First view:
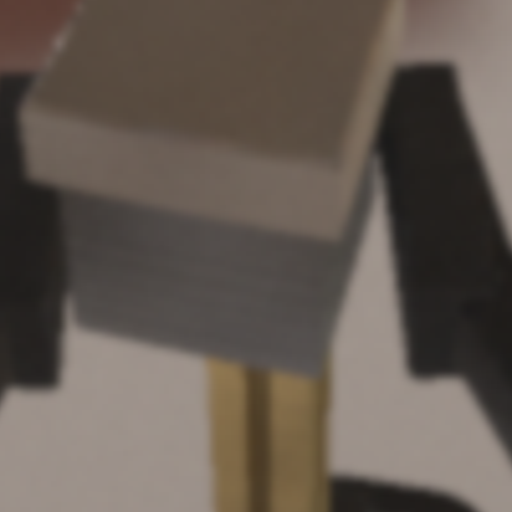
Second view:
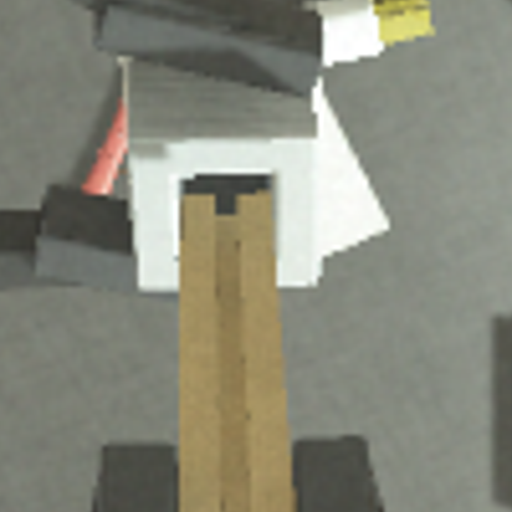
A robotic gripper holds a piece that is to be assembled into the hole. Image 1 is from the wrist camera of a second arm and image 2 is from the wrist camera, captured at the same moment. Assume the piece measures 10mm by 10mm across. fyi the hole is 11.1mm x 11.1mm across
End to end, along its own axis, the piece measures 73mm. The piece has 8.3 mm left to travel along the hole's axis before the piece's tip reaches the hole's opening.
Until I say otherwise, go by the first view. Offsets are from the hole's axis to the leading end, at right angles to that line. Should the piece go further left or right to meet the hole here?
left

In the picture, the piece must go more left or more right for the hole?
More left

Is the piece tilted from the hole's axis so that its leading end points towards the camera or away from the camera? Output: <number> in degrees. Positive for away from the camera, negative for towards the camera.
0
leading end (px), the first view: (271, 329)
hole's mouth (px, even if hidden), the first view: (230, 268)
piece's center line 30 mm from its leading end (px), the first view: (272, 491)
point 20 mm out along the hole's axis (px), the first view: (233, 391)
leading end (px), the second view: (226, 230)
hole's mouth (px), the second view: (225, 216)
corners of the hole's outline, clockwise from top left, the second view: (176, 179), (271, 176), (272, 252), (180, 255)
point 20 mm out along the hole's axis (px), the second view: (228, 320)
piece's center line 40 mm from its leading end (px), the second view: (235, 472)
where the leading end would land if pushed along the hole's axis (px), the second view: (225, 189)
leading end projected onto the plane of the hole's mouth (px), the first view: (271, 275)
